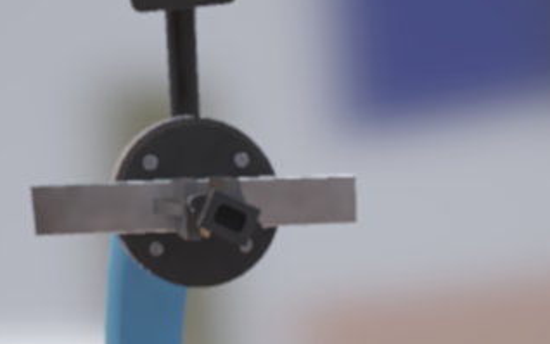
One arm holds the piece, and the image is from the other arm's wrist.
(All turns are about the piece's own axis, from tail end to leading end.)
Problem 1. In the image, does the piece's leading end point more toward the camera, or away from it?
Toward
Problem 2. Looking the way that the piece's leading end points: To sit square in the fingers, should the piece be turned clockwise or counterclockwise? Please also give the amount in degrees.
Clockwise, 26 deg
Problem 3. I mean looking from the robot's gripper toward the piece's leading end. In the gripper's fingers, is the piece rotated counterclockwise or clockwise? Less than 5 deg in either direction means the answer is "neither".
Counterclockwise
